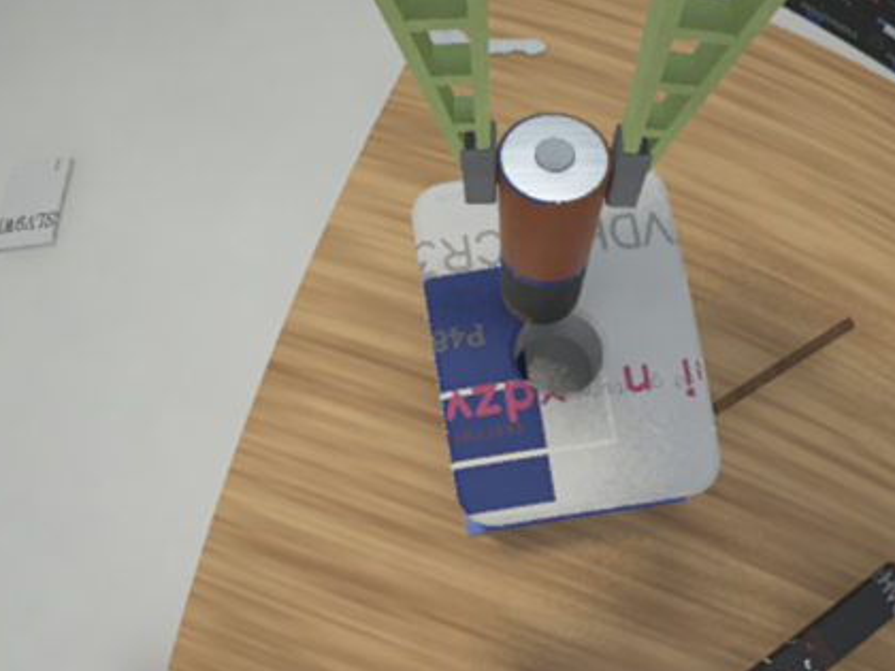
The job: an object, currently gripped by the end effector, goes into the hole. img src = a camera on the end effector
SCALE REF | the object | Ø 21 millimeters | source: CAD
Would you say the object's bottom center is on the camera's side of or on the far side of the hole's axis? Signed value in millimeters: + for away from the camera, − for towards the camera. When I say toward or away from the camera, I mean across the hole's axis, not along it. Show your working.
Bottom at (540, 289), hole at (559, 351)
Gap along the axis ≈ 2.0 mm
Pushed straight in, it lands at (540, 291)
Its miss has a component of 54.8 px away from the camera
Scale that way ≈ 3.51 px/mm
Offset = 54.8 / 3.51 = 15.6 mm
So: 15.6
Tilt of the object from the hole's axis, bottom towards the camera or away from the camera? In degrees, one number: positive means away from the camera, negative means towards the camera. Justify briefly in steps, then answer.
If it were straight, the object would be seen about 18° from end-on
It's seen about 21° from end-on
Its top leans 21 - 18 = 3° away from the camera, so its bottom points towards the camera
So: -3
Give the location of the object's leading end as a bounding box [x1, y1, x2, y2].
[501, 254, 579, 325]
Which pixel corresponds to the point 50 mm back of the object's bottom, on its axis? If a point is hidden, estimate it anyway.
(549, 205)
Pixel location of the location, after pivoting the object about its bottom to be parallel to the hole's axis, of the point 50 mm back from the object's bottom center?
(551, 215)
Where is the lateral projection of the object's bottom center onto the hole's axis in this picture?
(560, 349)
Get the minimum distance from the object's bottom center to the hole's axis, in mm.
17.7 mm
